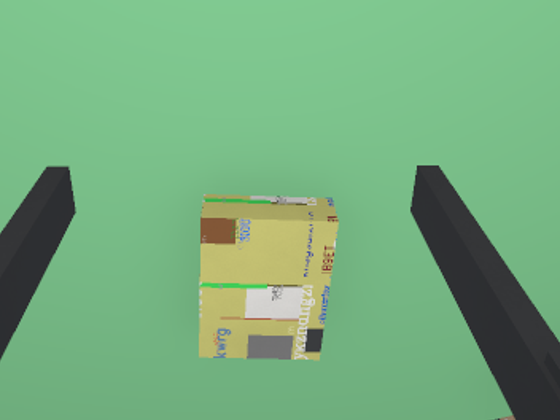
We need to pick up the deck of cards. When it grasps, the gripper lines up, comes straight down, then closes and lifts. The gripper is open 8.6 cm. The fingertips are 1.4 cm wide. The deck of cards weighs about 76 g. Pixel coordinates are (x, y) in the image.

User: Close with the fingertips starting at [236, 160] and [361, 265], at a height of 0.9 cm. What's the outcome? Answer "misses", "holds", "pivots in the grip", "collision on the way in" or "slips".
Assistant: slips
